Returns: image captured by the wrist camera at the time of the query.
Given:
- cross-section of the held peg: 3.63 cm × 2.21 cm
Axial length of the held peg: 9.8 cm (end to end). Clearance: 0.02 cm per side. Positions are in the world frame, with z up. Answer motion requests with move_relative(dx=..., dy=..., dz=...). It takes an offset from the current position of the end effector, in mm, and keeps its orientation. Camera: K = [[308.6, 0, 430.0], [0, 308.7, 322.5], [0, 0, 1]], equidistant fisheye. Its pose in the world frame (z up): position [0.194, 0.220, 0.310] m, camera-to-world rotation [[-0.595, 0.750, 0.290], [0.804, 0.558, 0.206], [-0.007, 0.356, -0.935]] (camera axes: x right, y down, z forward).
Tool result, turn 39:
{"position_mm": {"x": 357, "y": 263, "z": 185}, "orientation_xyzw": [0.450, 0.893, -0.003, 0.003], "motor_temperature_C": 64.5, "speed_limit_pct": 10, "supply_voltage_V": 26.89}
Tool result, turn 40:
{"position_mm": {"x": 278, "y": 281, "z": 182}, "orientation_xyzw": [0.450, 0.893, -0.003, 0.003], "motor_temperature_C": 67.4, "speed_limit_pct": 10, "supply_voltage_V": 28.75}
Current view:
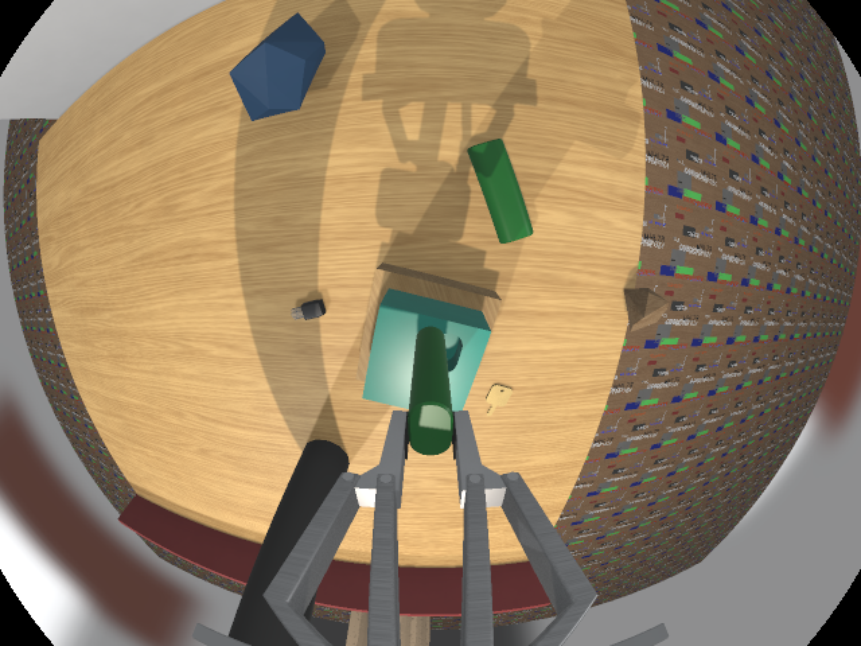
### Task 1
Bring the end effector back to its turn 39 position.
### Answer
move_relative(dx=79, dy=-18, dz=3)
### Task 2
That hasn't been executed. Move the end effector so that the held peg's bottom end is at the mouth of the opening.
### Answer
move_relative(dx=1, dy=17, dz=-10)
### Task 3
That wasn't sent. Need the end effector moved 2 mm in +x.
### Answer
move_relative(dx=2, dy=0, dz=0)
